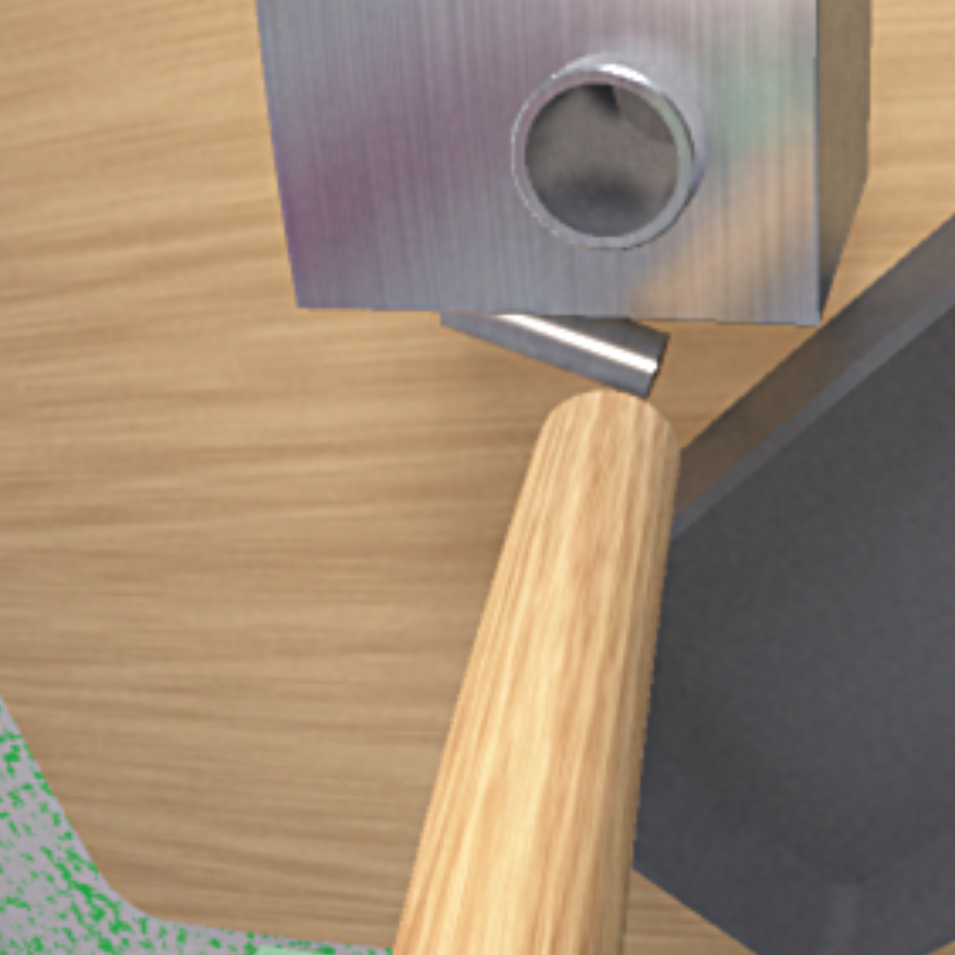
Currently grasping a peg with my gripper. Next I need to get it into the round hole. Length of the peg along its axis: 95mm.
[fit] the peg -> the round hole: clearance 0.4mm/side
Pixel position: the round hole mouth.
(600, 161)
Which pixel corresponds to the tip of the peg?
(610, 446)
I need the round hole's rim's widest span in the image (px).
159
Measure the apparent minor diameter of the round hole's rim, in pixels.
148
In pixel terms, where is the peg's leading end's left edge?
(559, 450)
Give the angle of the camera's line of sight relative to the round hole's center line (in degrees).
24
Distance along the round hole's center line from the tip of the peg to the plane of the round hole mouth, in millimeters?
3.0 mm
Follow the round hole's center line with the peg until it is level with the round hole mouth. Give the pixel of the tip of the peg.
(617, 433)
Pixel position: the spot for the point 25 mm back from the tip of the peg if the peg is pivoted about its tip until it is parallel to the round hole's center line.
(545, 574)
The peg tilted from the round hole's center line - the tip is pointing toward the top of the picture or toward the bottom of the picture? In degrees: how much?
1° up
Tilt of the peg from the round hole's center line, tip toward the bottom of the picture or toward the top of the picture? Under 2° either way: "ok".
ok
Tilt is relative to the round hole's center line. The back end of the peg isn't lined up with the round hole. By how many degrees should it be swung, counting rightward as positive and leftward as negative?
-8°
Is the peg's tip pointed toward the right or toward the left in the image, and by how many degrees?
Toward the left, 8°
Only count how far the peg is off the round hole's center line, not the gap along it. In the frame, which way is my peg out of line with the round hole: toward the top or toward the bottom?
bottom
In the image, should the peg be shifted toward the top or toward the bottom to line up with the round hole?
Toward the top
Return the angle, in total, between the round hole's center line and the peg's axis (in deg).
8
